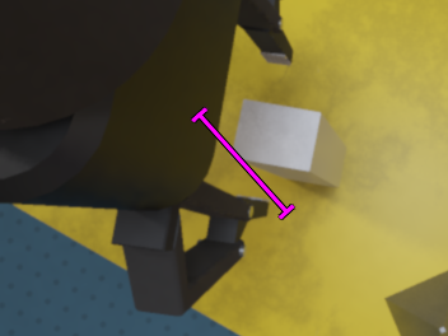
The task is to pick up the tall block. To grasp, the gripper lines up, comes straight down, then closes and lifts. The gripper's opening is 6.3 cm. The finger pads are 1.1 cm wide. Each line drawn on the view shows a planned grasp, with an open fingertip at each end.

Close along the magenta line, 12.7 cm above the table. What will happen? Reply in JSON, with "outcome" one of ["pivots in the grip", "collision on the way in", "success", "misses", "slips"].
{"outcome": "misses"}
